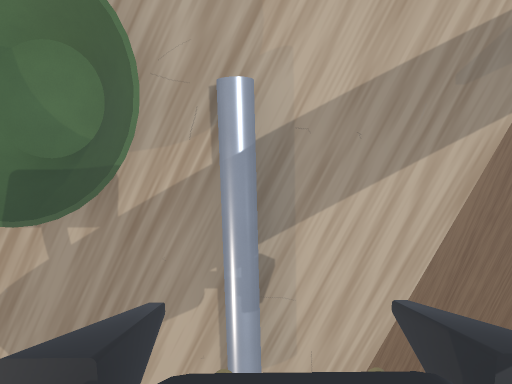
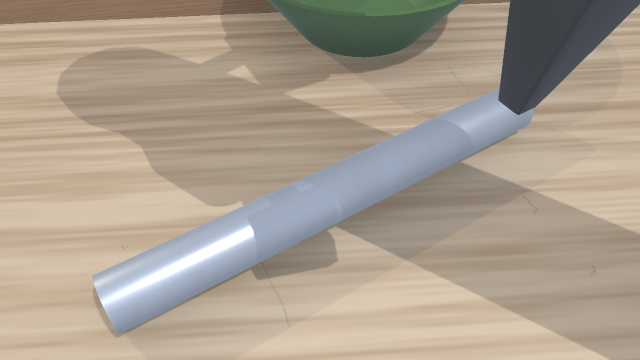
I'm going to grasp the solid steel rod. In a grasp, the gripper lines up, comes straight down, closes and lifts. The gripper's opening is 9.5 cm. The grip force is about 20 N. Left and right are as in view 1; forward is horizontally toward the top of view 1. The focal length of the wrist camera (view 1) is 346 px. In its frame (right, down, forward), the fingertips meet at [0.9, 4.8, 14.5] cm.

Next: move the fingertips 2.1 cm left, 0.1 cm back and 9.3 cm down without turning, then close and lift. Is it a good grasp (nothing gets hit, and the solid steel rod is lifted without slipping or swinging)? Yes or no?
No

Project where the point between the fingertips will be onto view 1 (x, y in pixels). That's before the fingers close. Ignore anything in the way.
[237, 245]

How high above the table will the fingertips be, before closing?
2.1 cm
